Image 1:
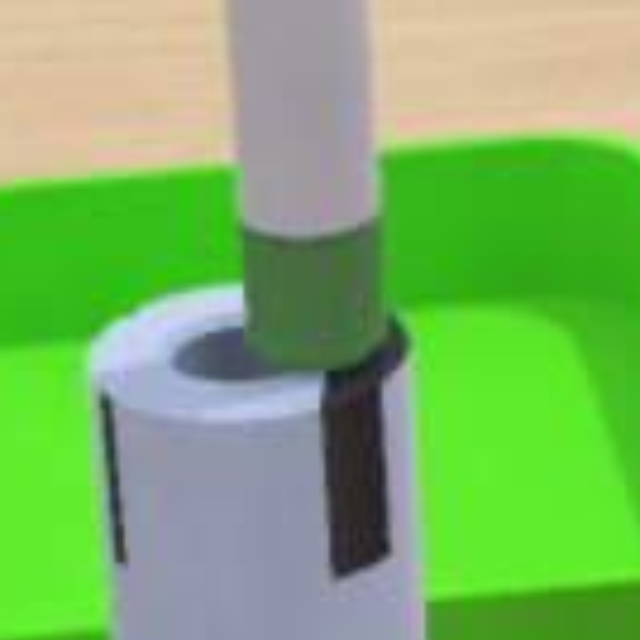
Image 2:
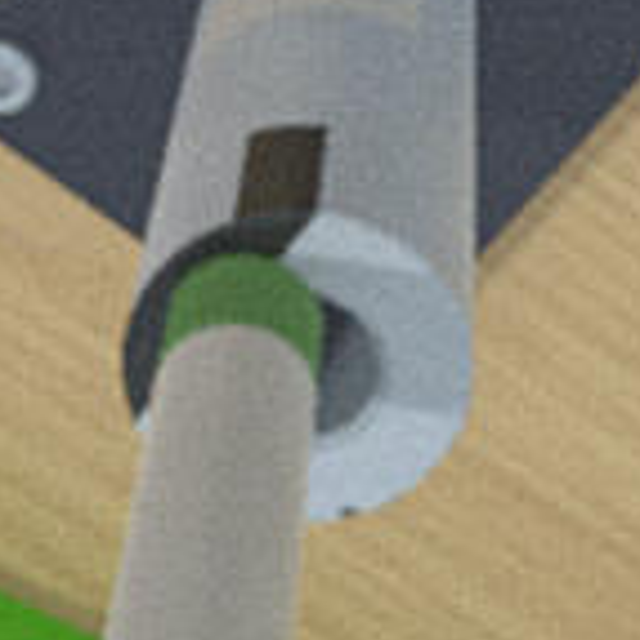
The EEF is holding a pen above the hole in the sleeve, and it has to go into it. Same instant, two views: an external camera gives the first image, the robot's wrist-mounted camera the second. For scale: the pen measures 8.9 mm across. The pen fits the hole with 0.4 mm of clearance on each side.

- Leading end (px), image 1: (317, 348)
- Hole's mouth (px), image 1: (246, 345)
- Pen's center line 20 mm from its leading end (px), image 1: (299, 53)
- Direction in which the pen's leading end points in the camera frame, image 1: [0.09, 0.88, 0.47]
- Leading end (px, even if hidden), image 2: (246, 315)
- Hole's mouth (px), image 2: (296, 373)
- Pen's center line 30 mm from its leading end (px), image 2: (205, 603)
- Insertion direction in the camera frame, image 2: [0.02, -0.31, 0.95]
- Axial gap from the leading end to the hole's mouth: 0.2 mm
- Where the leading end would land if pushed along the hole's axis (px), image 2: (246, 313)
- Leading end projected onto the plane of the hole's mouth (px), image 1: (318, 351)
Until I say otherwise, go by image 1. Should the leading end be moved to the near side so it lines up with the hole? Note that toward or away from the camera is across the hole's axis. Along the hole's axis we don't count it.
No
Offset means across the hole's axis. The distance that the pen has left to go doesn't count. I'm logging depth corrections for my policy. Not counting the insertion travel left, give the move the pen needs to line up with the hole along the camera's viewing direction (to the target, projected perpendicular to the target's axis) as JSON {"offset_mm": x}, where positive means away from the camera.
{"offset_mm": 1.8}
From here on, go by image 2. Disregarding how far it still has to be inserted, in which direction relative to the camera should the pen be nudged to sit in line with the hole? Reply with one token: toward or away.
away
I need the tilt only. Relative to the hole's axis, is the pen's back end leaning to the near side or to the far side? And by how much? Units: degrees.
Near side, 1 degree
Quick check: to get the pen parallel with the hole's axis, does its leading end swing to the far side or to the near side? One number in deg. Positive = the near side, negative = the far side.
1
